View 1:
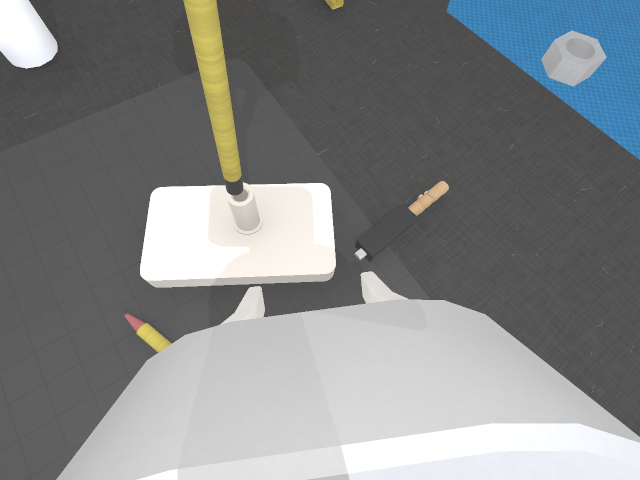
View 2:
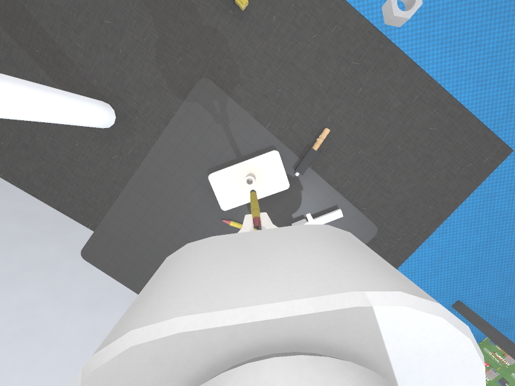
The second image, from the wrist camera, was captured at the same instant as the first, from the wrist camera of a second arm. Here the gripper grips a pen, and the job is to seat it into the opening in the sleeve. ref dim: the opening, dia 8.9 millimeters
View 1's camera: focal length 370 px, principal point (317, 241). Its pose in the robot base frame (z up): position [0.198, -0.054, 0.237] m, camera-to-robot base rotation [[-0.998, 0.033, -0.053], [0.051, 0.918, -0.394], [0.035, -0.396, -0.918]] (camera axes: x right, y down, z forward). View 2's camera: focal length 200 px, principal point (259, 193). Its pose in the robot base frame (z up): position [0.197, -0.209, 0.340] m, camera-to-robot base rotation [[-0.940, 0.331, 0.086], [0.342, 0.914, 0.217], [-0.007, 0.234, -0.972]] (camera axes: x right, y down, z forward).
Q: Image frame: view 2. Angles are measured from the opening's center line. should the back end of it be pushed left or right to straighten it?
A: left
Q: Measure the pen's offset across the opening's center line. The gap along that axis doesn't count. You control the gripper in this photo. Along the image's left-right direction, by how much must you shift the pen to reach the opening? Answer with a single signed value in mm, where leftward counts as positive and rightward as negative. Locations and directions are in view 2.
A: +5.8 mm
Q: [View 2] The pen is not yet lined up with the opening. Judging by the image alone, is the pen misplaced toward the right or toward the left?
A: Toward the right
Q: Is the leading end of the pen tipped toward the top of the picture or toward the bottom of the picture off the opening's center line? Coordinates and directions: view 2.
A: Down
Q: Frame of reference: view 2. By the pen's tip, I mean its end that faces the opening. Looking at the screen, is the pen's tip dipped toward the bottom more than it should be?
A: Yes
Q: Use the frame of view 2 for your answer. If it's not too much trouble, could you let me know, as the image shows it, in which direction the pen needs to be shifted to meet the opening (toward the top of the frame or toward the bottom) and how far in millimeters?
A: Toward the top of the frame, 10.7 mm
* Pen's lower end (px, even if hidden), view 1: (235, 189)
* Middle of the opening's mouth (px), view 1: (239, 194)
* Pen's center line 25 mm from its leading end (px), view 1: (229, 158)
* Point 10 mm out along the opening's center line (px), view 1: (237, 184)
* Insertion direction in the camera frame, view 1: [-0.04, 0.40, 0.92]
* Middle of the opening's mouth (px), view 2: (249, 181)
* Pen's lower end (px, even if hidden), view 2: (253, 192)
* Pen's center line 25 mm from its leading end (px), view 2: (253, 196)
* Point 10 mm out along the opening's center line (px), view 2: (249, 182)
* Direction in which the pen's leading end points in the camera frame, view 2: [-0.06, -0.21, 0.98]
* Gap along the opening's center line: 24.8 mm
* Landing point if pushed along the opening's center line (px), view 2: (253, 188)
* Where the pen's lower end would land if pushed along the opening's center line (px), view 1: (242, 212)
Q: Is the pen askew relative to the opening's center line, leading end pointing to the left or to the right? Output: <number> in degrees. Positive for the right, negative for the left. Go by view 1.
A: -4
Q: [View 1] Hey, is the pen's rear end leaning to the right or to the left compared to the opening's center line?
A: Right
